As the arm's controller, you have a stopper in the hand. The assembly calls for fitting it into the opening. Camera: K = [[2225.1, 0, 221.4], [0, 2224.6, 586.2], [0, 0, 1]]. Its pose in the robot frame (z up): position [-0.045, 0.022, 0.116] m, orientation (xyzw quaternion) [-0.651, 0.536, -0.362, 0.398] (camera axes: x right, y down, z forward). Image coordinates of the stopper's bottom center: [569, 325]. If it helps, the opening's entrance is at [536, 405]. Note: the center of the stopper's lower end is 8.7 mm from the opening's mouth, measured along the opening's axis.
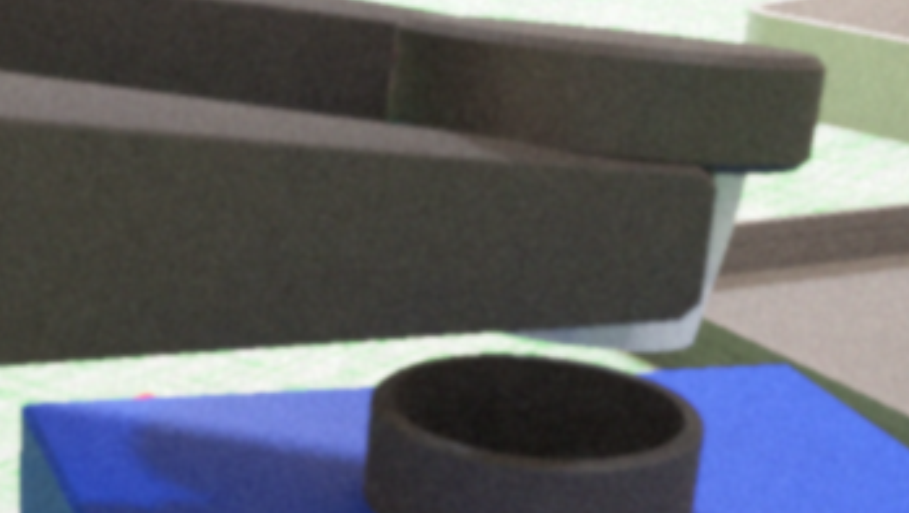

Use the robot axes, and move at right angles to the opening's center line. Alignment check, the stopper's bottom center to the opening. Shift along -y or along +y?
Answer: +y
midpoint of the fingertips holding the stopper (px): [686, 174]
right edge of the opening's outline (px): [685, 420]

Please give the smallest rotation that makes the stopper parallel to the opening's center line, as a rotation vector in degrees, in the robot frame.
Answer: [-1, -8, 0]
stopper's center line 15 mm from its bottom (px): [591, 170]
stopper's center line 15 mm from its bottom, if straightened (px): [587, 173]

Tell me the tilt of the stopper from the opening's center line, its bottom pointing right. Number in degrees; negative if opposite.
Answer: -1.4
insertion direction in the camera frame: [-0.05, 0.91, 0.42]

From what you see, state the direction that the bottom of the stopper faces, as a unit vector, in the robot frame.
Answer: [-0.14, 0.02, -0.99]
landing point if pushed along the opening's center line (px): [560, 409]
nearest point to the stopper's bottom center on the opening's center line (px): [546, 321]
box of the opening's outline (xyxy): [390, 356, 685, 460]
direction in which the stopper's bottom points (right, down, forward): [-0.09, 0.95, 0.29]

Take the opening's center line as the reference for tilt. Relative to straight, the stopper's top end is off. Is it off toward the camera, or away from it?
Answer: away

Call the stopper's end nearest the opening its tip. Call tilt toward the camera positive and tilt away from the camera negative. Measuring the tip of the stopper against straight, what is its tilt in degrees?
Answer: +8.2°

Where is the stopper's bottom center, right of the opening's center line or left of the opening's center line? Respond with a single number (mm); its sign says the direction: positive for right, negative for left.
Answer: 2.3
